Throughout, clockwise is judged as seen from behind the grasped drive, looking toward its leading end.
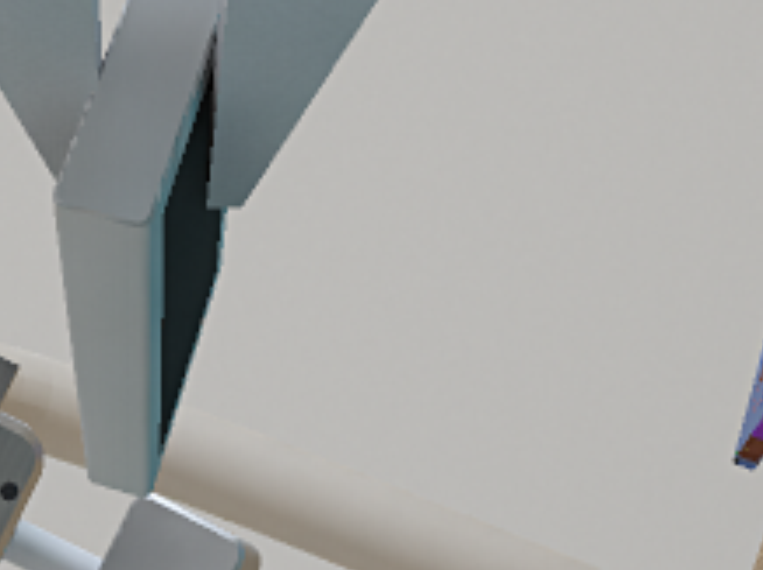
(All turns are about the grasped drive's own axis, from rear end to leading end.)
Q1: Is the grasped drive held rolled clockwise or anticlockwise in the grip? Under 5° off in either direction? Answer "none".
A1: Clockwise

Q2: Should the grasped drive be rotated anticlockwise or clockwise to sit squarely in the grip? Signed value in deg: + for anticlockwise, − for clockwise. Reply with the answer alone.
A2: 16

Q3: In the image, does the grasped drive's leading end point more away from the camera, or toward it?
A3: Away
